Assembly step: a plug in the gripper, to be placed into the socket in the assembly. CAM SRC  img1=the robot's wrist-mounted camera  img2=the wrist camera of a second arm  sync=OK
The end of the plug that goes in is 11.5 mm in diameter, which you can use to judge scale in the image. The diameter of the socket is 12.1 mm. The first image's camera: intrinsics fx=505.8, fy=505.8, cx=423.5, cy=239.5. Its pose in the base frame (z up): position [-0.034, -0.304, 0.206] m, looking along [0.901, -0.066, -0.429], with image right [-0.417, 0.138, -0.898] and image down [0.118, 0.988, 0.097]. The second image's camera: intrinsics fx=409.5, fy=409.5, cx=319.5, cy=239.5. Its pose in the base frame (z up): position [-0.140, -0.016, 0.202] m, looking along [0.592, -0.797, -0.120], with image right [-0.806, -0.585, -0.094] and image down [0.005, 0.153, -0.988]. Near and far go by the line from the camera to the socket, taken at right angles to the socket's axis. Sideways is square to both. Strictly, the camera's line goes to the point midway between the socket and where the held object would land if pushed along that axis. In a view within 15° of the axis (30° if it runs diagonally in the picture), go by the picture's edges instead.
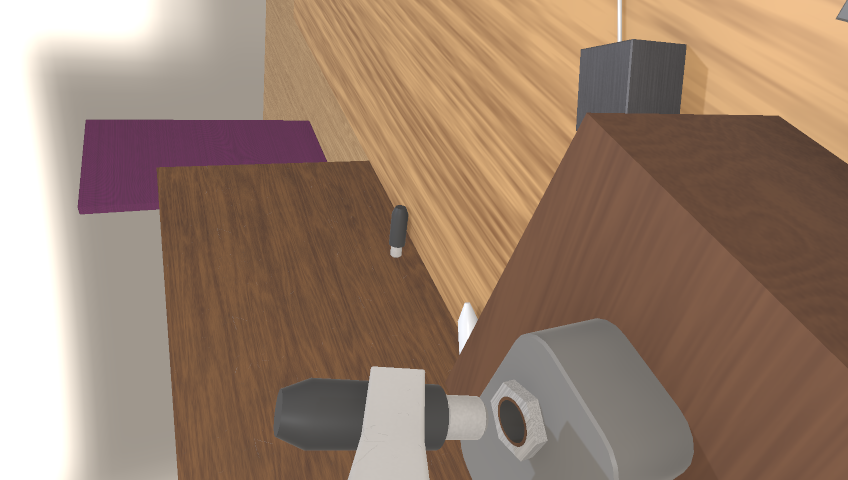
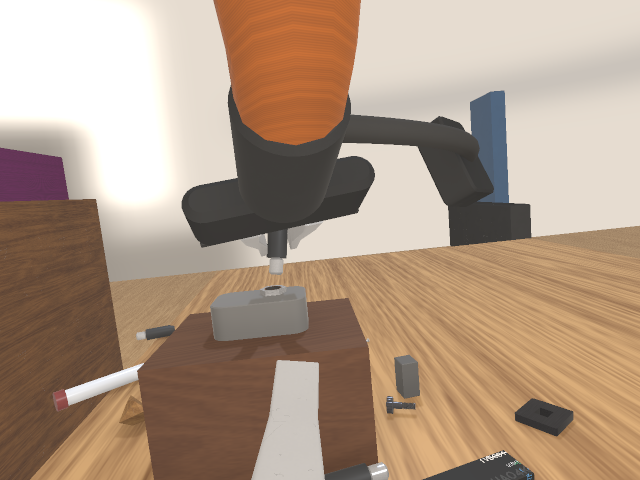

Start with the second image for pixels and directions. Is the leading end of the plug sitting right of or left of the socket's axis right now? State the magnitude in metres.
Right, 0.0036 m
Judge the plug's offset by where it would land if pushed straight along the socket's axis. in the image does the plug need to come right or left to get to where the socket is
left
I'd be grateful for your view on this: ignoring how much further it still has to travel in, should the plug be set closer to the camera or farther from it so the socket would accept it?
closer
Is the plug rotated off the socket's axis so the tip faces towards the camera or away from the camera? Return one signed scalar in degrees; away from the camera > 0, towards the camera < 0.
-12
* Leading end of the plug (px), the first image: (481, 417)
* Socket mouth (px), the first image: (511, 421)
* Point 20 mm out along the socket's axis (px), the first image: (451, 439)
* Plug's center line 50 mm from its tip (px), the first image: (299, 413)
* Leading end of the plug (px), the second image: (275, 274)
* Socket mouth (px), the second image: (272, 288)
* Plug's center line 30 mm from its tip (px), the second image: (277, 238)
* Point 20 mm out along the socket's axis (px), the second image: (270, 264)
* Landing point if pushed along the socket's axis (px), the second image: (277, 287)
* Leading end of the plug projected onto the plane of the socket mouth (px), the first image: (512, 408)
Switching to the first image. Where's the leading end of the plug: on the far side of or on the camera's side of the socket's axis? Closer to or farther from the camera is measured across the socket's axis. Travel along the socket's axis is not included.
Camera's side
